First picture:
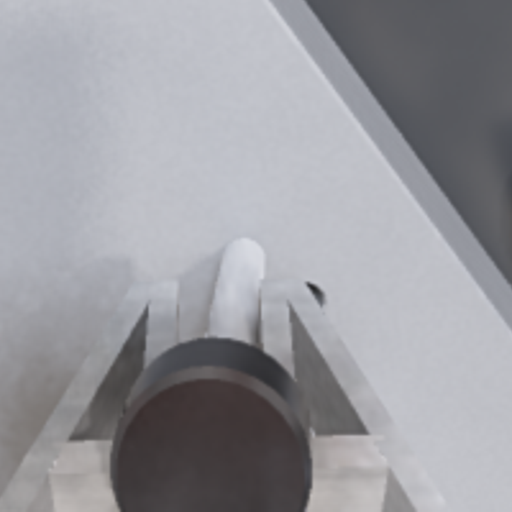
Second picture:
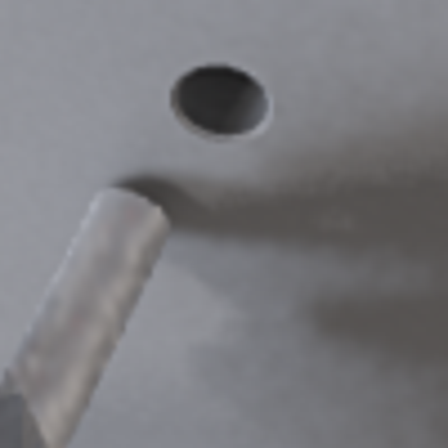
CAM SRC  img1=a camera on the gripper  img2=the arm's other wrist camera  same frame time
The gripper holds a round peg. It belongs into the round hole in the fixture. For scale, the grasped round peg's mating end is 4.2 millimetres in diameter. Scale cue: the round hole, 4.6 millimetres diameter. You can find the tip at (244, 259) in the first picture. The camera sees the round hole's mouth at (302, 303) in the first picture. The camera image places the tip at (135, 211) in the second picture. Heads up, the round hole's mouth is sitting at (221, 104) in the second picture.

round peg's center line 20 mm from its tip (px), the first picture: (230, 347)
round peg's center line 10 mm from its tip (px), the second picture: (52, 375)
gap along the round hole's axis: 1 mm
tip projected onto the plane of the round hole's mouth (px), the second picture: (138, 201)
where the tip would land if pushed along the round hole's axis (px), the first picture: (243, 254)
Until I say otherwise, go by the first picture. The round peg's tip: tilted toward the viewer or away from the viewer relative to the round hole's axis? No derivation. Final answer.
away
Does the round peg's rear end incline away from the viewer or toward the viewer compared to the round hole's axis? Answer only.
toward
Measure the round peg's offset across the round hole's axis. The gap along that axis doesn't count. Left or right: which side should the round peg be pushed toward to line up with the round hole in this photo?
right
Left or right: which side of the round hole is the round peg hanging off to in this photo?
left
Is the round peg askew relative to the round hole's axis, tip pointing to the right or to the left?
right
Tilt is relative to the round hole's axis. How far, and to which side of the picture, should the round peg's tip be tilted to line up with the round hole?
5° to the left
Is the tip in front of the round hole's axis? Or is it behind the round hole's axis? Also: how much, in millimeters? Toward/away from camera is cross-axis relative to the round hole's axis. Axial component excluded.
7 mm in front
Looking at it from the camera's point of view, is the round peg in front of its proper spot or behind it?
front
